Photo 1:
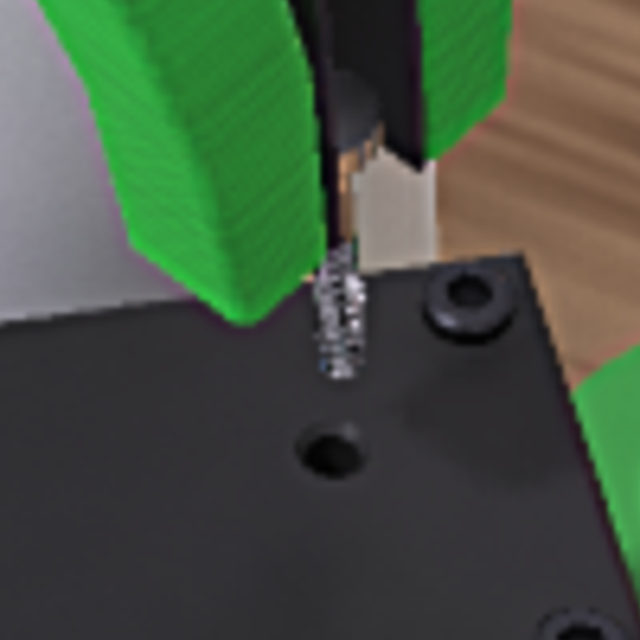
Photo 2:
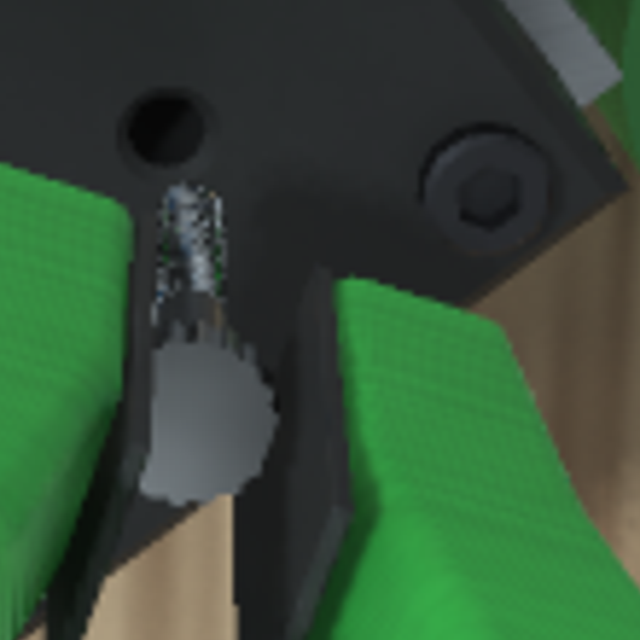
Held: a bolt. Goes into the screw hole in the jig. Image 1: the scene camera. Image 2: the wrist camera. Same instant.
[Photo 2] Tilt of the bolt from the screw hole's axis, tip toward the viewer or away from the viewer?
Away

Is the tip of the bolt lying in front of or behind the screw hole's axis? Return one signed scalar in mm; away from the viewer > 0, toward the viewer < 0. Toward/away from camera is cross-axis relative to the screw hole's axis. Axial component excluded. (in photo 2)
+0.1

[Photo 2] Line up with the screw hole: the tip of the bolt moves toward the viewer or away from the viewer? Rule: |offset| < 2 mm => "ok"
ok

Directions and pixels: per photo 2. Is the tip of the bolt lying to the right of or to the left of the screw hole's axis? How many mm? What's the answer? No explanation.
Left, 0.2 mm

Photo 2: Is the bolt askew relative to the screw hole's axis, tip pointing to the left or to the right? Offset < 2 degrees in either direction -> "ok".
Right

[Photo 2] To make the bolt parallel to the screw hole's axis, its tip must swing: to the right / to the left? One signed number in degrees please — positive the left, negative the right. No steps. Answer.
+6
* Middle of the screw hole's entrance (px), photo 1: (333, 449)
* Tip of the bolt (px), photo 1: (342, 361)
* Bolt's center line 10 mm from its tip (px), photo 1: (336, 272)
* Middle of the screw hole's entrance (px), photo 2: (168, 136)
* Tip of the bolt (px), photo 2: (190, 211)
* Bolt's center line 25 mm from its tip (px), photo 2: (189, 407)
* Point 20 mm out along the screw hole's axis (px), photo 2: (225, 295)
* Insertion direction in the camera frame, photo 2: [-0.12, -0.38, 0.92]
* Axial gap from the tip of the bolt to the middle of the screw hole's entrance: 9.5 mm
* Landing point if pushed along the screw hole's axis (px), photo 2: (165, 139)
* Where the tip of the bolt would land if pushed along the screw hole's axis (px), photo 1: (334, 452)

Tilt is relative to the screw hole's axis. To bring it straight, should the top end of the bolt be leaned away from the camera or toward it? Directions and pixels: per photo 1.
Lean it 6 degrees away from the camera.
